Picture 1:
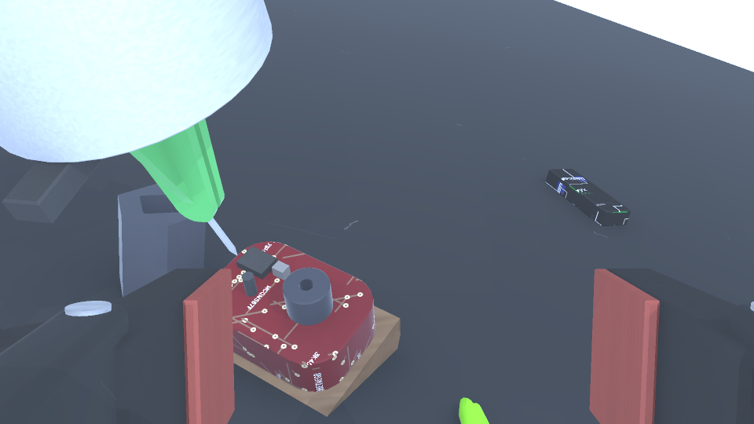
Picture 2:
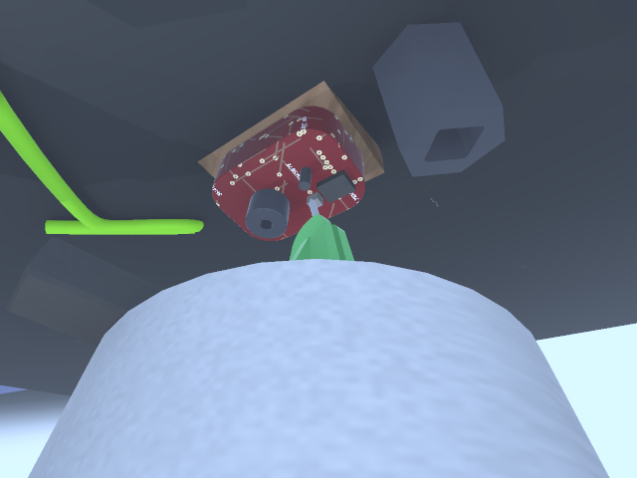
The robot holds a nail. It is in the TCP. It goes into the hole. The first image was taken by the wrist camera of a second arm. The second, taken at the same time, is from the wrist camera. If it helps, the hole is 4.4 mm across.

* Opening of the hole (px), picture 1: (306,284)
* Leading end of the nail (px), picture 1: (237,255)
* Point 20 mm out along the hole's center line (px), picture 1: (298,238)
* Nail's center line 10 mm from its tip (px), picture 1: (220,232)
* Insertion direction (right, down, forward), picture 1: [0.04, 0.71, 0.70]
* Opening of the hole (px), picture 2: (266,224)
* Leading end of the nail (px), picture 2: (311,199)
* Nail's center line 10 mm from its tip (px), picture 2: (315,213)
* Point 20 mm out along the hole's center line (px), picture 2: (257,270)
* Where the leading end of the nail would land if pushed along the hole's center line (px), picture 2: (311,188)
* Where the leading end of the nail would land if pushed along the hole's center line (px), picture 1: (240,266)

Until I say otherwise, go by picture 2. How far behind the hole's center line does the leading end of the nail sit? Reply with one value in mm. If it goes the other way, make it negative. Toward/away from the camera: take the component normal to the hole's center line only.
-18

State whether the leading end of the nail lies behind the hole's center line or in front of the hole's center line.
In front

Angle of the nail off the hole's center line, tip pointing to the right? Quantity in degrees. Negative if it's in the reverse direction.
-7

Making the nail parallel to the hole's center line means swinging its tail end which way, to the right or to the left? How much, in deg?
Left, 7°

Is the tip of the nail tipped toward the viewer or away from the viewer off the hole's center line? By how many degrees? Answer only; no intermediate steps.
Away, 18°
